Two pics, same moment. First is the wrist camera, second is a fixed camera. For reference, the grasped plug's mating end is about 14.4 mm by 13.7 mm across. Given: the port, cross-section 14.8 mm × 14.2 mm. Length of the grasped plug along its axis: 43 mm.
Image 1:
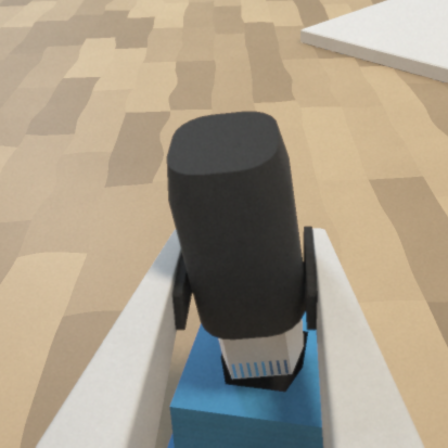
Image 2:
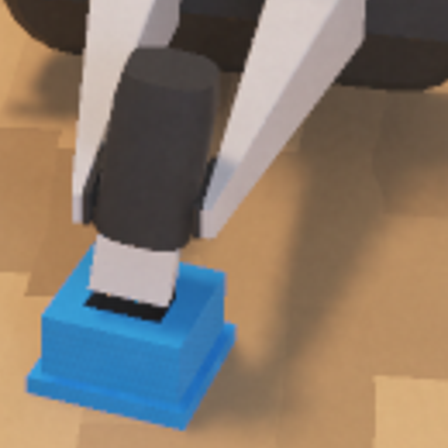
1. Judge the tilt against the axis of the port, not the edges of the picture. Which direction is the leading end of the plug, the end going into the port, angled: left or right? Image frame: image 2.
left
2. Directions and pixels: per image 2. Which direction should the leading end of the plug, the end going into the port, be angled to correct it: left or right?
right
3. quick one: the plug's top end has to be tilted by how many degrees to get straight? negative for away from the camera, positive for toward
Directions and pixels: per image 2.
+3°
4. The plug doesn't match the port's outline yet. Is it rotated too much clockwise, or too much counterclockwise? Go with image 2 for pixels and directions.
It's rotated too much counterclockwise.
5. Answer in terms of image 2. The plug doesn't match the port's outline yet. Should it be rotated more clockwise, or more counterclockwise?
It should be rotated more clockwise.
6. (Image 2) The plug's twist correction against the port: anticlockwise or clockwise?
The twist correction is clockwise.
